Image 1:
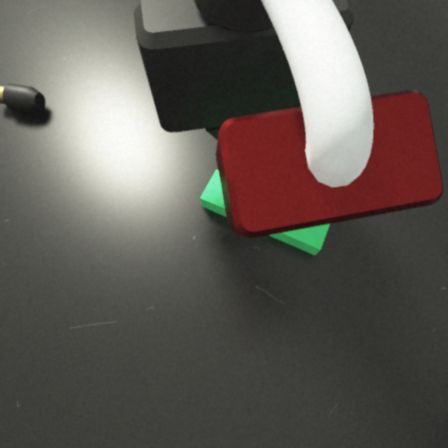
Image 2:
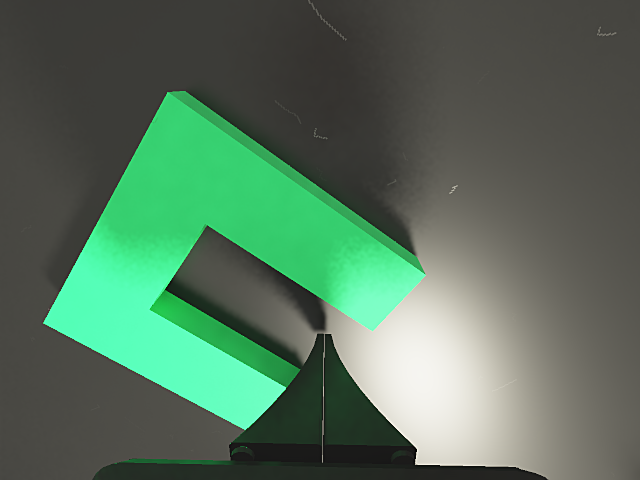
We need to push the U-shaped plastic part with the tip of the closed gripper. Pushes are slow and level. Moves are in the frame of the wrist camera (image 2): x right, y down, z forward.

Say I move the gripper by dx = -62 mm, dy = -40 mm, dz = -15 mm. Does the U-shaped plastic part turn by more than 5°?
No.

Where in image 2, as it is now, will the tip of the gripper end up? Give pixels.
(129, 228)

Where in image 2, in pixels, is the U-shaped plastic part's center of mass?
(218, 281)

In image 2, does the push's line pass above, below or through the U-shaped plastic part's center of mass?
Through it
